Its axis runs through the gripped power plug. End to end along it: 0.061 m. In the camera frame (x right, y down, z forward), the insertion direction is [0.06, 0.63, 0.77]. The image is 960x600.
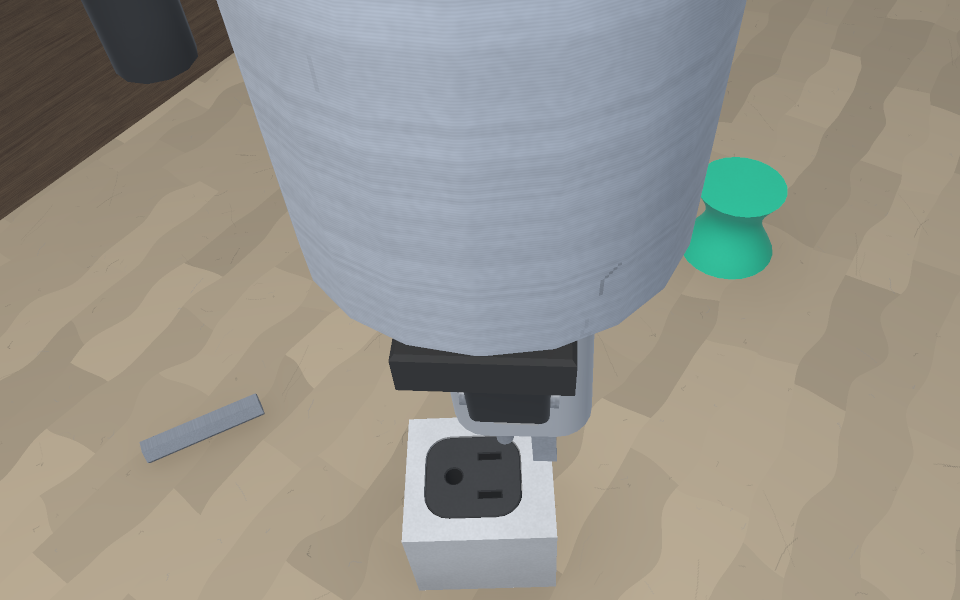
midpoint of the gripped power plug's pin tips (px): [526, 437]
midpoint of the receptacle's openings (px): [473, 475]
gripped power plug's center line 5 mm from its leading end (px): [525, 428]
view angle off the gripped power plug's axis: 29°
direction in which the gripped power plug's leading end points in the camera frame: [0.09, 0.63, 0.77]
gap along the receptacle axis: 2.77 cm
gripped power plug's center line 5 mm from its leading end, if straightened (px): [526, 428]
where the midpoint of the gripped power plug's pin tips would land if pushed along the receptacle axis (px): [528, 483]
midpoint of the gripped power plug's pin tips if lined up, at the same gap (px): [465, 429]

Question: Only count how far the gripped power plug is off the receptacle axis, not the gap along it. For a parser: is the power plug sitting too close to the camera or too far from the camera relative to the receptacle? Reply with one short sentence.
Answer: It is too close to the camera.

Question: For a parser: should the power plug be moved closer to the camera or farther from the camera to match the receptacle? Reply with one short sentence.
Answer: It should be moved farther from the camera.

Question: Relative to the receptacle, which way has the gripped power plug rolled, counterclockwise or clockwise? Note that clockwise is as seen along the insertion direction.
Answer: clockwise

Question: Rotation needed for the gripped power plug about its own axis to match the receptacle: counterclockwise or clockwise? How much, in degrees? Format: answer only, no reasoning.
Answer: counterclockwise, 4°

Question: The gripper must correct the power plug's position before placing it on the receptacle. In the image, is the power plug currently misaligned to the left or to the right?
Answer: To the right

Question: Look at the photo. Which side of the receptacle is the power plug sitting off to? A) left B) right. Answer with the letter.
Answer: B
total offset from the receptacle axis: 1.71 cm
